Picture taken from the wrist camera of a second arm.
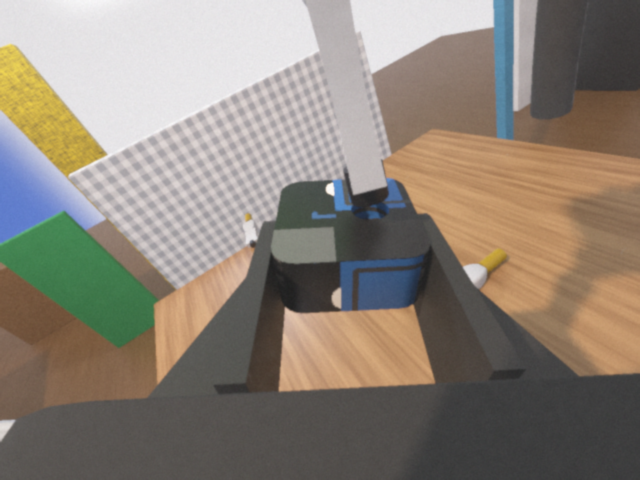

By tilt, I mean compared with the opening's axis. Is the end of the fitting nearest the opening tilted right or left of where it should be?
right
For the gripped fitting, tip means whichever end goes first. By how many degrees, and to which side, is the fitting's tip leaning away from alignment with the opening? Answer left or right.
15 degrees, right
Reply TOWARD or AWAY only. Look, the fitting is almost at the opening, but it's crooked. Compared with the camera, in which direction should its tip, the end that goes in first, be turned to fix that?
AWAY
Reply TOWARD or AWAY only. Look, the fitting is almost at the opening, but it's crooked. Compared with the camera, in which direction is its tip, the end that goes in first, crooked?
TOWARD
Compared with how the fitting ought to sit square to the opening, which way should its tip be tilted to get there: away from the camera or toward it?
Away from the camera
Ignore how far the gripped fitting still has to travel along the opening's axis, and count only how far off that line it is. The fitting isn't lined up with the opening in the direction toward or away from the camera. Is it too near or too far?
Too near
